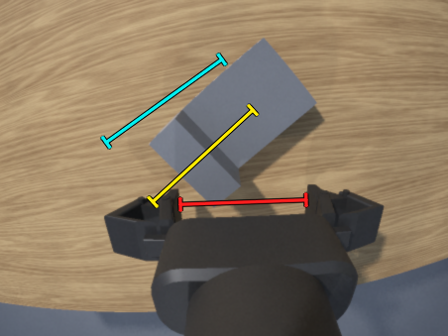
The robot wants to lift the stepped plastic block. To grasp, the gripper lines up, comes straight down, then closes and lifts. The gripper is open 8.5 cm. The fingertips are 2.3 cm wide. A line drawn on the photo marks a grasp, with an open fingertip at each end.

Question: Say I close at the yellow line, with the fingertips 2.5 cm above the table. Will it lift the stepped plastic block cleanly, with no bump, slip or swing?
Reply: Yes
